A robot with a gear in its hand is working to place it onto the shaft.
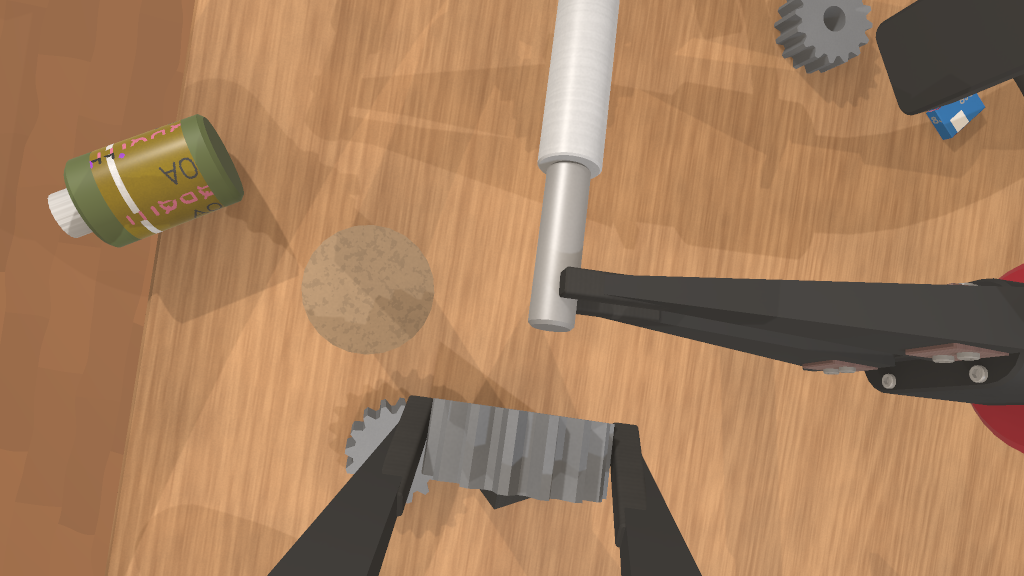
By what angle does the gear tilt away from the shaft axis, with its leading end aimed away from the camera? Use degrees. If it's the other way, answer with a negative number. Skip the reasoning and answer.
-3
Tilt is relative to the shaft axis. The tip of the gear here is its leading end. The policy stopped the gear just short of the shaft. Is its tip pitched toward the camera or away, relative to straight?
Its tip is pitched toward the camera.
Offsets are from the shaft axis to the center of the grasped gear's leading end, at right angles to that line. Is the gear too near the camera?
Yes
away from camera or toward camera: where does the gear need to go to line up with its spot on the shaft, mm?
away from camera, 3 mm
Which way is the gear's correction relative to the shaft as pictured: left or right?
Right
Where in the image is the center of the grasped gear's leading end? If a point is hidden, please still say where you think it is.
(523, 410)
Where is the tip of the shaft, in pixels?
(550, 328)
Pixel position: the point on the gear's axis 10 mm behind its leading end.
(517, 448)
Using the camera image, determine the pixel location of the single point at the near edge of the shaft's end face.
(551, 324)
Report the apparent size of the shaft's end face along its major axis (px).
39 px
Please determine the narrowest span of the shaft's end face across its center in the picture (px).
7 px
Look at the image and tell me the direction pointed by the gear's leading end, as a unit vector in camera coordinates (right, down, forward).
[0.14, -0.97, 0.18]
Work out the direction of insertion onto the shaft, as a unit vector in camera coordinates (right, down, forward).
[0.13, -0.96, 0.23]
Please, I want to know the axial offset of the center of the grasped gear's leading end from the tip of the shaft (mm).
24 mm
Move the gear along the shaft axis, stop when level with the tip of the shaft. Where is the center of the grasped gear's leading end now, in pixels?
(533, 323)
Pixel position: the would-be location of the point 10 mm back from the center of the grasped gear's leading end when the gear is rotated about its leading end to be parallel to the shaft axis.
(518, 448)
